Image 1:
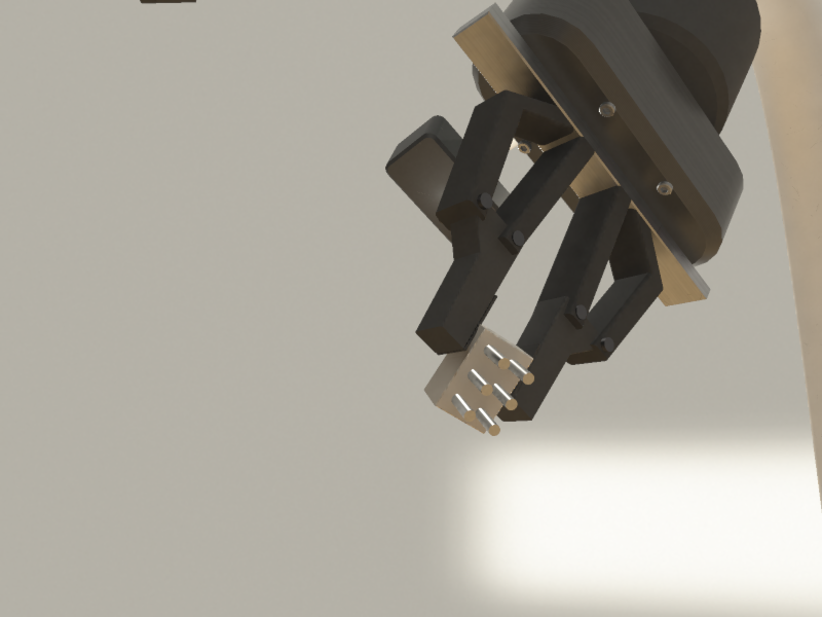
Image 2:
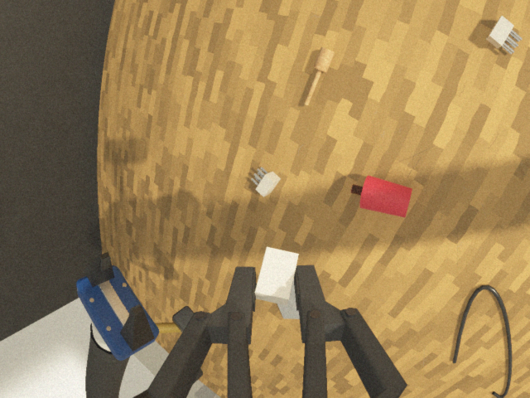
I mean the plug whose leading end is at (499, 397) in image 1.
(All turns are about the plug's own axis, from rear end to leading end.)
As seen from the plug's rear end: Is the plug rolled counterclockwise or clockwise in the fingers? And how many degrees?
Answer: 13.7° clockwise

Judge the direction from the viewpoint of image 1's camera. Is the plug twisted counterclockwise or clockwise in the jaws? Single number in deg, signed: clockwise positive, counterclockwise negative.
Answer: -13.7

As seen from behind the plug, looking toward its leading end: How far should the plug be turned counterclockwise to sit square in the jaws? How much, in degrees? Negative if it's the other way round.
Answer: 13.7

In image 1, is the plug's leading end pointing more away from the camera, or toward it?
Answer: toward
